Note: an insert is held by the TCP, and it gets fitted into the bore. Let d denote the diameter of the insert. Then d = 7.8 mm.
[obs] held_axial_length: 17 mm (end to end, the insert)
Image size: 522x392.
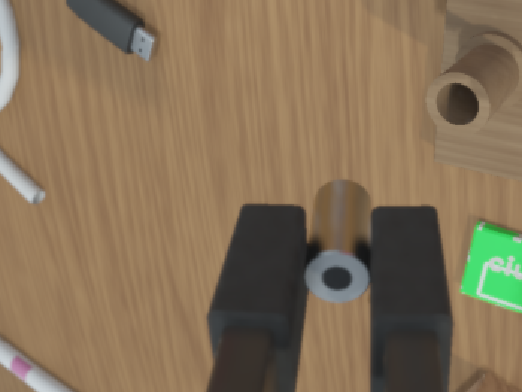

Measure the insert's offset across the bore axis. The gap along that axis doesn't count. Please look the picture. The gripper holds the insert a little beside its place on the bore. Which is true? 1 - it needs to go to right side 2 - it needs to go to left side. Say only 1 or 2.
1
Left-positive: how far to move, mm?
-1 mm
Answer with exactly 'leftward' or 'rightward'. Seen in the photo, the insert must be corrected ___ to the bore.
rightward
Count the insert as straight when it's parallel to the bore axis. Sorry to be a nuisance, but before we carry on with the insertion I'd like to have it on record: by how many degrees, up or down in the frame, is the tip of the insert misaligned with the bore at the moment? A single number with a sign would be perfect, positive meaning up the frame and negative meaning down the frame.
+3°
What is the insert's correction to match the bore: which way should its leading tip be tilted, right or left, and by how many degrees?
Right, 26 degrees
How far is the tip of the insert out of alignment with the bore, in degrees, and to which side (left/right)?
26 degrees, left
